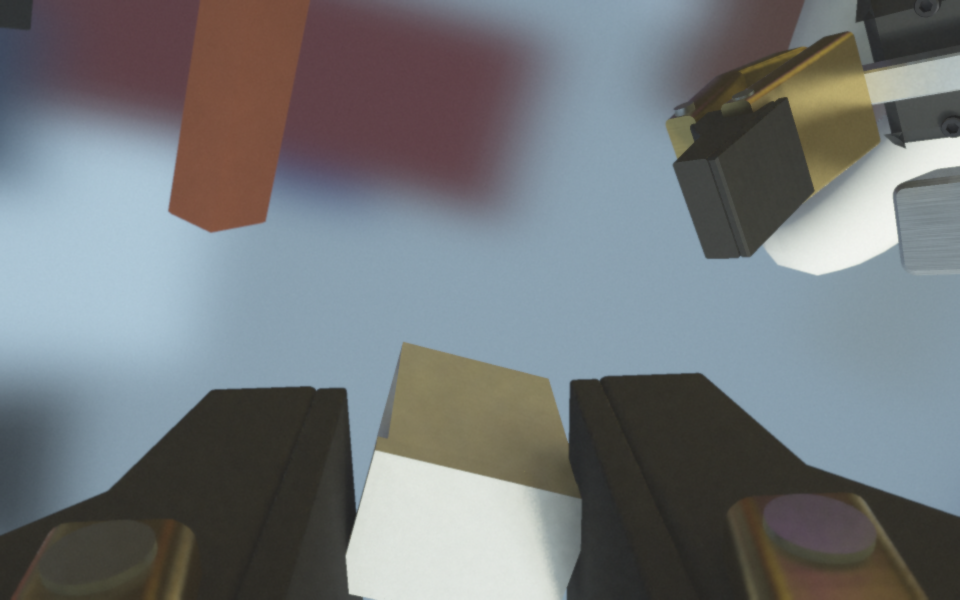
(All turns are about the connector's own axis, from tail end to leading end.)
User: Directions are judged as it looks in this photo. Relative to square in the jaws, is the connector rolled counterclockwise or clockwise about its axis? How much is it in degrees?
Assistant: clockwise, 17°

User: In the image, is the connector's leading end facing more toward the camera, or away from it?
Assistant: away

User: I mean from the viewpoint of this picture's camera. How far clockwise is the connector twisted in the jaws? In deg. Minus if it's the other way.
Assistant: +17

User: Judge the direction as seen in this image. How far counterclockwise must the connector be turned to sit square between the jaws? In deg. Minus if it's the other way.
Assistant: +17

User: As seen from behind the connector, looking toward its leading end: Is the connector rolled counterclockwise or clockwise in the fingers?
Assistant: clockwise
